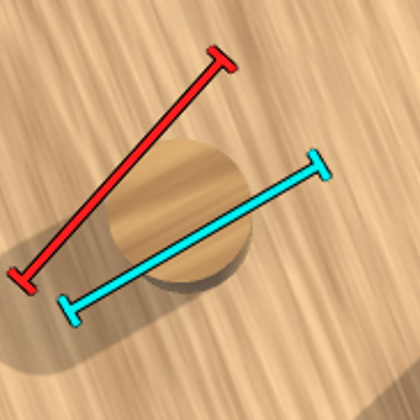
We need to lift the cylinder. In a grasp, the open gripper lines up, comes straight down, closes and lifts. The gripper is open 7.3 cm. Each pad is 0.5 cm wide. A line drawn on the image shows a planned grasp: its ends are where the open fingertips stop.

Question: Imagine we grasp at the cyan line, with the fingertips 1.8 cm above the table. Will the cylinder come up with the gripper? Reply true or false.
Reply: true
